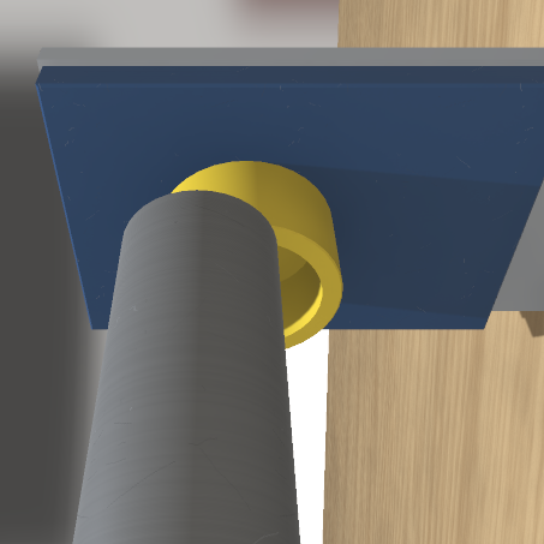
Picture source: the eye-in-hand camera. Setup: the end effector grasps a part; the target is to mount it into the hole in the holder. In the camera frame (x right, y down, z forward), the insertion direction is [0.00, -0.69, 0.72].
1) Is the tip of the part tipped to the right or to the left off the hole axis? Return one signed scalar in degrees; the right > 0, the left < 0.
0

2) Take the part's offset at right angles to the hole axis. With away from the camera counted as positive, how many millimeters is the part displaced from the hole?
-24 mm

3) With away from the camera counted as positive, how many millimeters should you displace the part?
24 mm
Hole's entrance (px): (246, 296)
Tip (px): (200, 250)
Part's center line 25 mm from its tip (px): (196, 346)
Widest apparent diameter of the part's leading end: 155 px
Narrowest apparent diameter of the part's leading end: 112 px
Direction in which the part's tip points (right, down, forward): [-0.01, -0.70, 0.71]
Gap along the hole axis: 10 mm
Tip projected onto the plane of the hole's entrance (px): (201, 220)
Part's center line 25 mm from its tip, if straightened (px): (195, 345)
